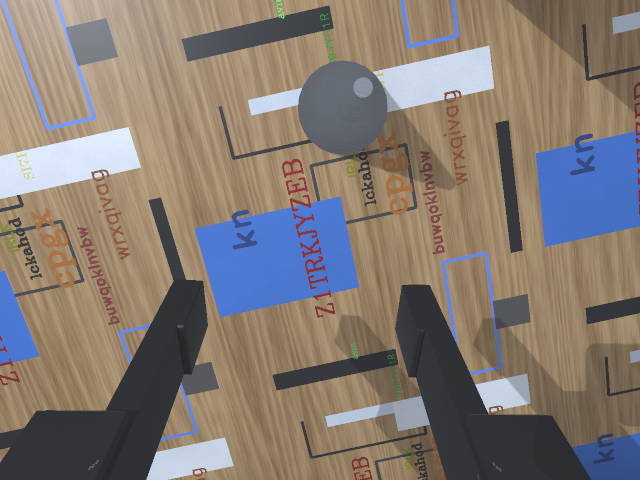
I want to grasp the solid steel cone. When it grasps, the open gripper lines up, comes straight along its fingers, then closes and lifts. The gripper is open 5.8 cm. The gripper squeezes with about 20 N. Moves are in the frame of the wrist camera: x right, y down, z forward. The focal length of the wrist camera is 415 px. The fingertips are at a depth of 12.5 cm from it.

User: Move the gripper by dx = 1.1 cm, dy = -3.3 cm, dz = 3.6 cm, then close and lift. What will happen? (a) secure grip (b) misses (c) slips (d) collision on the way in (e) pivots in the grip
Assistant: b

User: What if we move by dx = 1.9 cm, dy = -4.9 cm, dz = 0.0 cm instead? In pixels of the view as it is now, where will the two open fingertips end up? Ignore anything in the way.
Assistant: (270, 141) and (461, 147)

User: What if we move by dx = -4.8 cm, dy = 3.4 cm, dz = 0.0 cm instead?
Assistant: (45, 417) and (239, 418)

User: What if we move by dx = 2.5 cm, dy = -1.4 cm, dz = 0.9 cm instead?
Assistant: (291, 255) and (469, 259)

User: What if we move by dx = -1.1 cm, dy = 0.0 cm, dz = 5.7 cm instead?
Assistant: (217, 283) and (349, 286)
